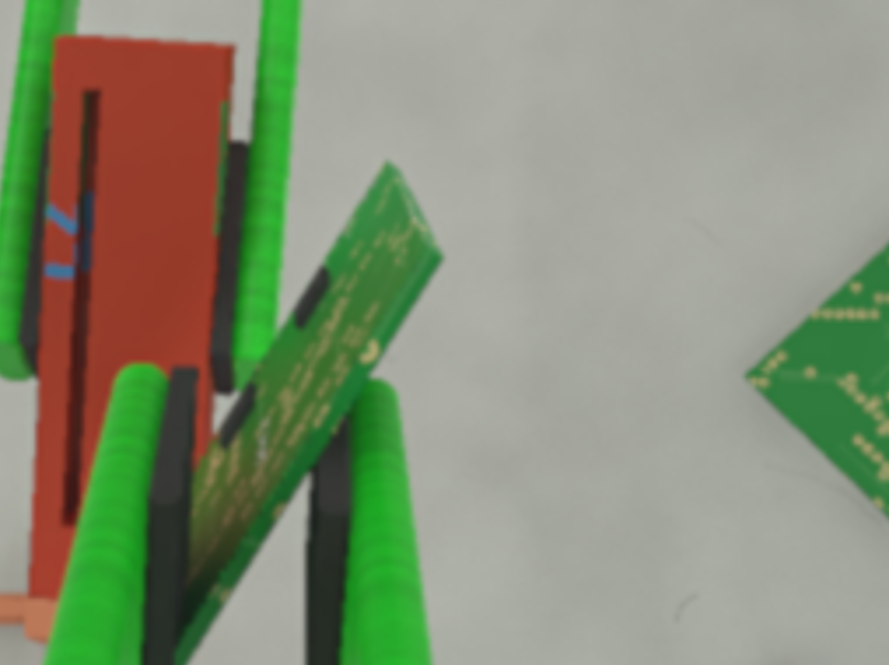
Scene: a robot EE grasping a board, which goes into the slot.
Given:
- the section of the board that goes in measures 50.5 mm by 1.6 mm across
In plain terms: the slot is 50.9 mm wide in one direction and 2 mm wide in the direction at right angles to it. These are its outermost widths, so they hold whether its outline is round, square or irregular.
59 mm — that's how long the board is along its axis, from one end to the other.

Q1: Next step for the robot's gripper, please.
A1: Tilt the board's back end 2 degrees left, pivoting on its leading end. Twist it 28 degrees counterclockwise, as seen from its back end. Shift the board 22 mm left and 3 mm toward the top of the picture. Then guide it straight in.
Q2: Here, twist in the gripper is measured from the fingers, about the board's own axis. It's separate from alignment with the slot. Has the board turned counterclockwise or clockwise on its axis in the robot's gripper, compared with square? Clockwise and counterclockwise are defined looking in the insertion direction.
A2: Clockwise
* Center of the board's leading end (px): (267, 363)
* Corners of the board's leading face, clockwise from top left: (382, 163), (395, 171), (155, 557), (142, 549)
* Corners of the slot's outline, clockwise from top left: (83, 90), (100, 91), (78, 525), (61, 524)
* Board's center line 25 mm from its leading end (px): (265, 420)
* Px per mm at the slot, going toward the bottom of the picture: 8.6
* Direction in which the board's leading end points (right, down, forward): [0.00, -0.13, 0.99]
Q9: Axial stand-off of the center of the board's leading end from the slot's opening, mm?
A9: Unclear from nearly end-on: about 5 to 28 mm. A side view would help.
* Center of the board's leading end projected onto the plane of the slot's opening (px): (273, 338)
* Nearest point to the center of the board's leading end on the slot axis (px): (61, 332)
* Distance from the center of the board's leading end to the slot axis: 22 mm
